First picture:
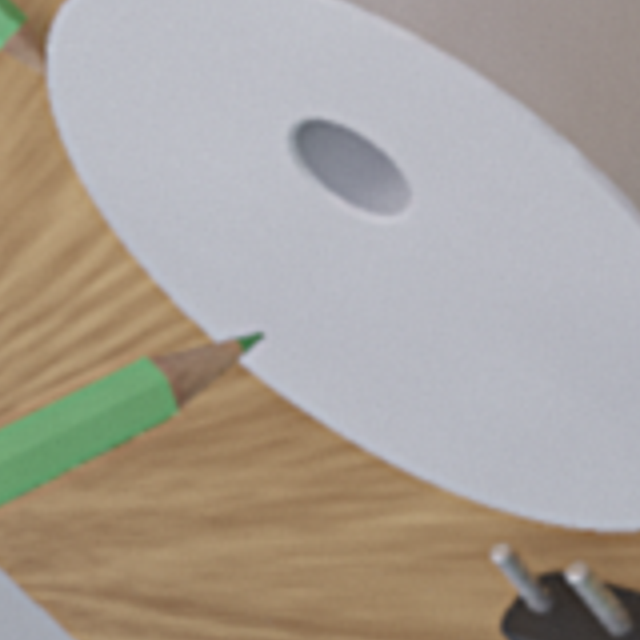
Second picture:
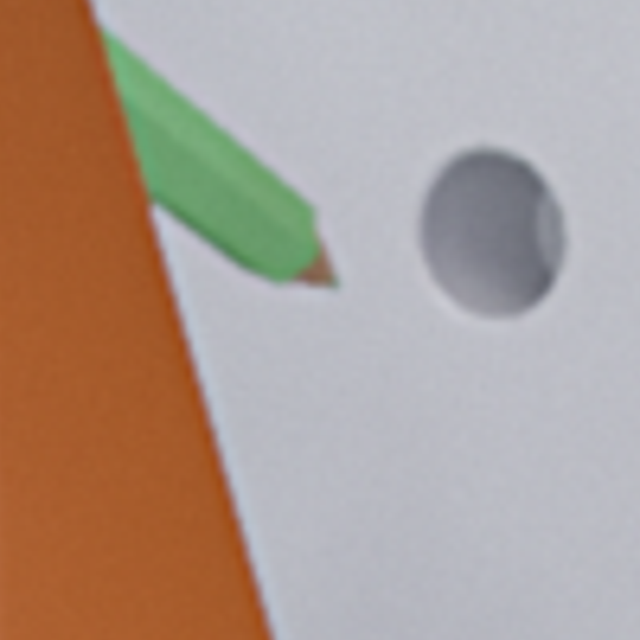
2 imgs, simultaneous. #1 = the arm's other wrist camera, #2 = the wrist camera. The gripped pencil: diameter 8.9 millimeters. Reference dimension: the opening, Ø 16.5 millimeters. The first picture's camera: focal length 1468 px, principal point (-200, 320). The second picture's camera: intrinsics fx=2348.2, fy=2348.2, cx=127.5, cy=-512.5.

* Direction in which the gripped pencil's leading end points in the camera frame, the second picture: [0.42, 0.53, 0.74]
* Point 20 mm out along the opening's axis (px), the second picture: (391, 241)
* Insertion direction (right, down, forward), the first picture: [0.68, -0.71, 0.19]
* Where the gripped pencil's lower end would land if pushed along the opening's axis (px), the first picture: (373, 208)
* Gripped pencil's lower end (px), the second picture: (337, 285)
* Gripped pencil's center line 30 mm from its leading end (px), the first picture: (51, 442)
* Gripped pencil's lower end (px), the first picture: (262, 334)
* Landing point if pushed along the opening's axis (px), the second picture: (447, 276)
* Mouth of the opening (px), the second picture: (487, 235)
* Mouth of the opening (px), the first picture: (348, 171)

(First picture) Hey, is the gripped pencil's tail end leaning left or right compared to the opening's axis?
Left
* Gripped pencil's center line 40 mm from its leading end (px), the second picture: (167, 149)

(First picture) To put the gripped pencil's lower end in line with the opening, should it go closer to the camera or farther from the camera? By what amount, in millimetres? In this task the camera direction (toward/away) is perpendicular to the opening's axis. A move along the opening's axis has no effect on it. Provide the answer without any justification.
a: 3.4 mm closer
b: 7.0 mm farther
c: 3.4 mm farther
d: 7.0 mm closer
a

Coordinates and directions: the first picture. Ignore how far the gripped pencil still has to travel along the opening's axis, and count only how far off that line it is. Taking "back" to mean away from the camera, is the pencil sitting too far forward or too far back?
too far back
